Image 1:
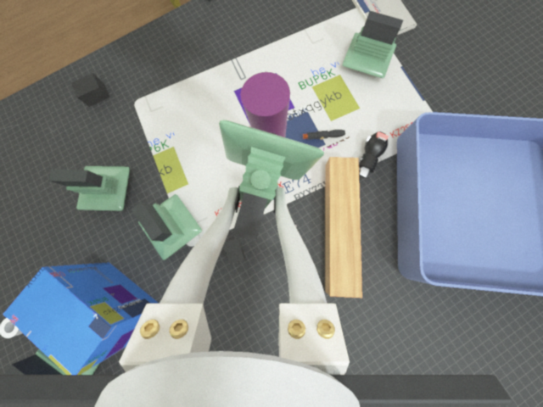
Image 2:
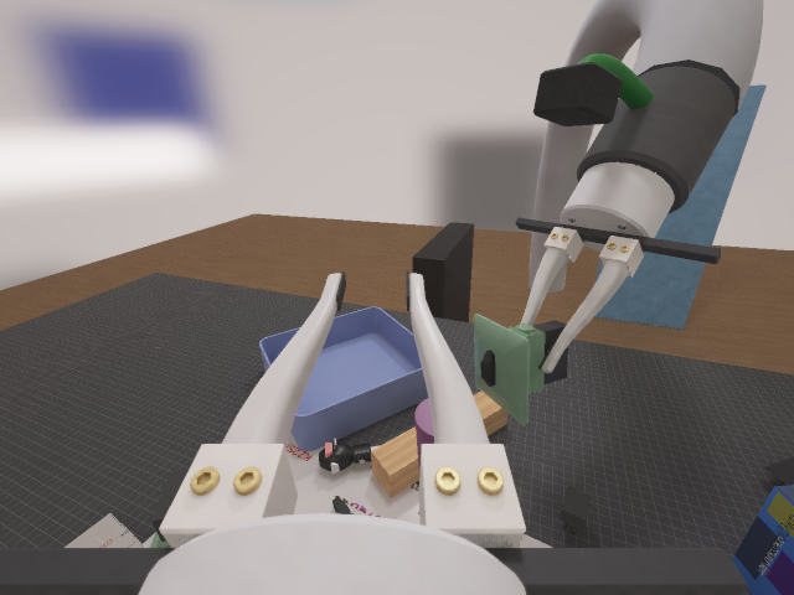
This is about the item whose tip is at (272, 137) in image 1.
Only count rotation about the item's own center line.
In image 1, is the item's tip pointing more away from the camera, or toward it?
away

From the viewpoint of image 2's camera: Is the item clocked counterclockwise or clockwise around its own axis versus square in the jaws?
counterclockwise

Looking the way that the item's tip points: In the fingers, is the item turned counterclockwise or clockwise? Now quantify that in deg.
clockwise, 7°

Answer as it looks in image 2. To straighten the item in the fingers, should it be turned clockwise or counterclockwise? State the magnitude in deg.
clockwise, 7°
